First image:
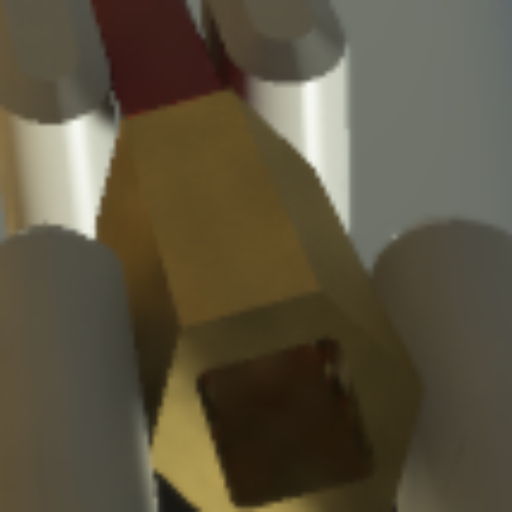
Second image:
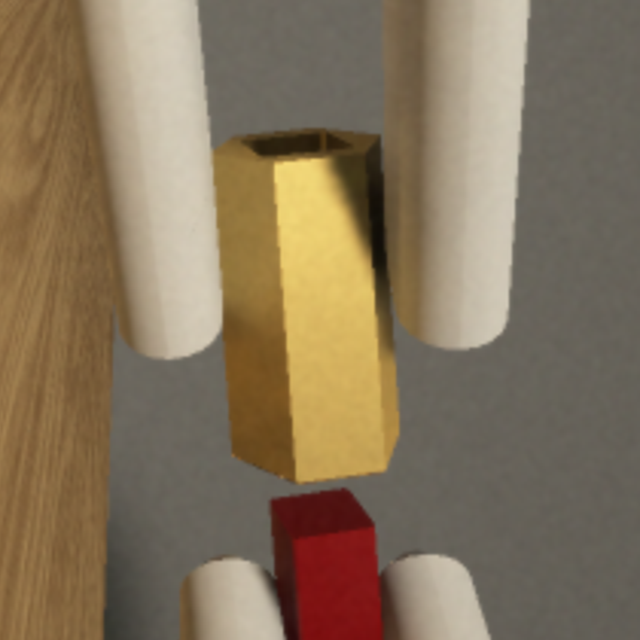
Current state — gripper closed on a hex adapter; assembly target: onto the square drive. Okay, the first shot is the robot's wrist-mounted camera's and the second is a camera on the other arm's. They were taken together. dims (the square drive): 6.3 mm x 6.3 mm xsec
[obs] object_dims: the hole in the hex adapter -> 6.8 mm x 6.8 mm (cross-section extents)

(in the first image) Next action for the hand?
It's lined up and straight, so guide it straight on.
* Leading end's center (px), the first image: (203, 194)
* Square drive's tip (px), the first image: (188, 154)
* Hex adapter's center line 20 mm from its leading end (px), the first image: (273, 390)
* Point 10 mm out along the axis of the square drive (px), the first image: (216, 233)
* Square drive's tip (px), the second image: (320, 512)
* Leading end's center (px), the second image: (316, 447)
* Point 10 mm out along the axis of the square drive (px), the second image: (311, 382)
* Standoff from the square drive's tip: 5.1 mm
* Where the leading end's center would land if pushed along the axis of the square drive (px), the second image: (321, 513)
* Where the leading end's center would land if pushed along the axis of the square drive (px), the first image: (189, 155)
